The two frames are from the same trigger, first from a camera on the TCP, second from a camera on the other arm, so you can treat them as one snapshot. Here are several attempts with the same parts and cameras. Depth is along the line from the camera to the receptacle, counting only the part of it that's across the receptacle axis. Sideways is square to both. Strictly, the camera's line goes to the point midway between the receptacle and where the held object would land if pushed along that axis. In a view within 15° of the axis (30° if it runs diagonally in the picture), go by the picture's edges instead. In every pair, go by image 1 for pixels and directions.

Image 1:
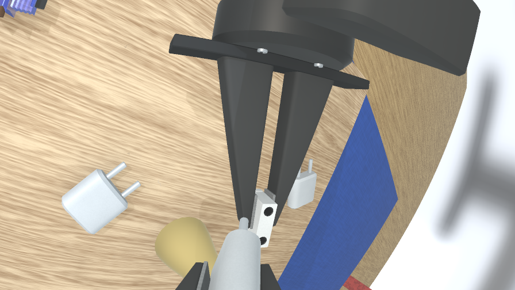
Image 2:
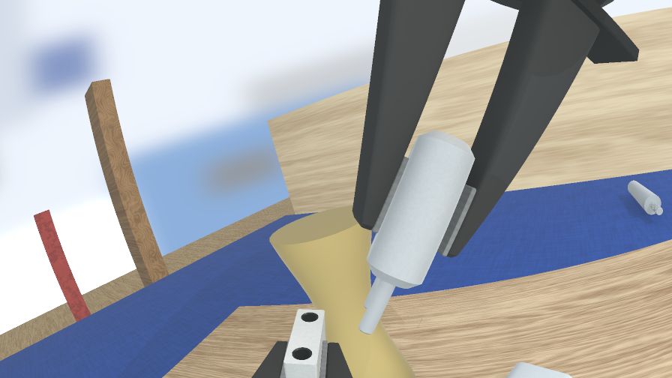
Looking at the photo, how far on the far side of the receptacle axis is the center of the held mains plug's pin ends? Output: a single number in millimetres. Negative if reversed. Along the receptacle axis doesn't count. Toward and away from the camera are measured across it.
-12

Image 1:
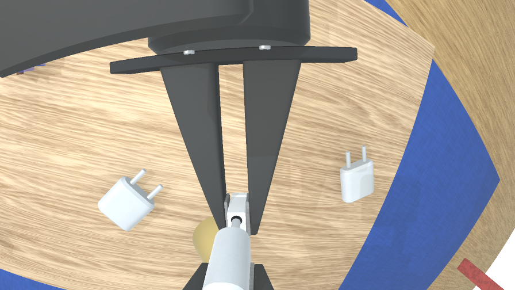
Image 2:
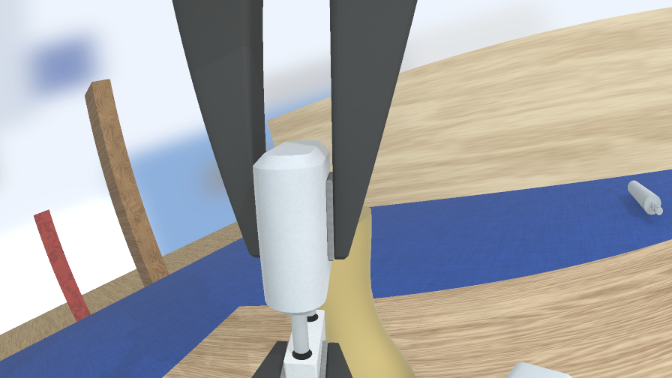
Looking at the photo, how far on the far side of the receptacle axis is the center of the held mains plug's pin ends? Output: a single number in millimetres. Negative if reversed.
0
